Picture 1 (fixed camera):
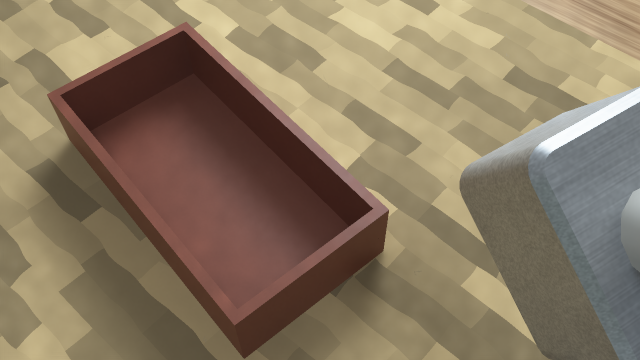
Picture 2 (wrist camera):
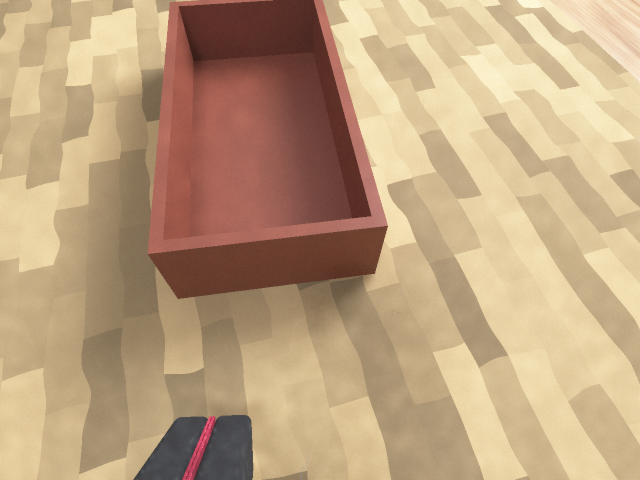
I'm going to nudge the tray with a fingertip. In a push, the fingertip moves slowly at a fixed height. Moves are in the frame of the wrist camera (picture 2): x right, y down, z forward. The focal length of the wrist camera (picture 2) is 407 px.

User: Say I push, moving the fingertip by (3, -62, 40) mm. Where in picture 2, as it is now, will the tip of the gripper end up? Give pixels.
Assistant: (251, 213)

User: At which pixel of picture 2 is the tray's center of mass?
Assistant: (261, 130)

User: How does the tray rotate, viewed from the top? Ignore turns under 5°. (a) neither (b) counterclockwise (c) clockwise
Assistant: a
